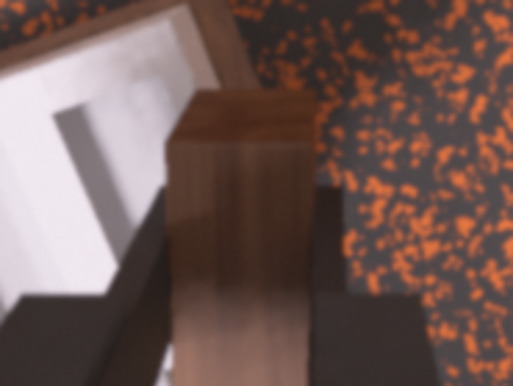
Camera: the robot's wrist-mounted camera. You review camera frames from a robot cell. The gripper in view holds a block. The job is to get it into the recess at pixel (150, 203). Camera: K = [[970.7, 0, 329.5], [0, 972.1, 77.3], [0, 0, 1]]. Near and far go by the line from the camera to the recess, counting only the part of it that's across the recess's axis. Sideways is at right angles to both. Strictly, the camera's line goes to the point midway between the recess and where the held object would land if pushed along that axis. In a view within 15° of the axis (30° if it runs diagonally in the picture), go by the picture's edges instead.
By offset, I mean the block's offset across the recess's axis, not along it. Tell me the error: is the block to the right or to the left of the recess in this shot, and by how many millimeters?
To the right, 22.8 millimeters
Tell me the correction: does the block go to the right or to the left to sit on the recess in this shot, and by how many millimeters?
To the left, 22.8 millimeters
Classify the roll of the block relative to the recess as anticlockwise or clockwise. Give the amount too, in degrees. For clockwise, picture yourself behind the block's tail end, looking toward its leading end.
Clockwise, 20°
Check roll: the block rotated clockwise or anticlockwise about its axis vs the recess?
Clockwise
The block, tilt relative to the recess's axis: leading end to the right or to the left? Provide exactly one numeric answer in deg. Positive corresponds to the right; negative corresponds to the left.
-1
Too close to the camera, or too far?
Too close.
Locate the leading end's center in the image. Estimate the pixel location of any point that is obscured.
(257, 205)
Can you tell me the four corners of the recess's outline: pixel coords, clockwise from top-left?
(50, 113), (160, 75), (247, 289), (141, 323)
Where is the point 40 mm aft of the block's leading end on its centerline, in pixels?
(242, 279)
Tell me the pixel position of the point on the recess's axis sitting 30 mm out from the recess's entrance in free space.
(120, 255)
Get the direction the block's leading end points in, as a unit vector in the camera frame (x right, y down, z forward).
[0.00, -0.22, 0.98]
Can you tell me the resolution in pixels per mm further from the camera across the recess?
4.0
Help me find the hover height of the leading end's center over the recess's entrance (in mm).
6.8 mm
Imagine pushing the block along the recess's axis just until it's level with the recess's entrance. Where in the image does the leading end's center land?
(260, 195)
